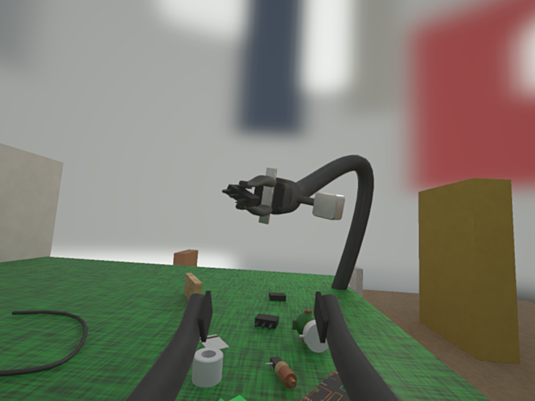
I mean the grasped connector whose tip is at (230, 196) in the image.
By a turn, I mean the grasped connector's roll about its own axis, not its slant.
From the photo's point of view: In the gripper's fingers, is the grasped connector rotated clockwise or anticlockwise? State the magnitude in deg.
20.5° clockwise

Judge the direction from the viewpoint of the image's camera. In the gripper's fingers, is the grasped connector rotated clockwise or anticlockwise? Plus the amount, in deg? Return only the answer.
20.5° clockwise

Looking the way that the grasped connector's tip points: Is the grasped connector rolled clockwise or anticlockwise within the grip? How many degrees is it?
20.5° anticlockwise

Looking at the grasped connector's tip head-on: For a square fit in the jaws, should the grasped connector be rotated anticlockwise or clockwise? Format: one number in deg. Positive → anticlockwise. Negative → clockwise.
20.5

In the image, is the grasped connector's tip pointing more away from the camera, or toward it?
toward
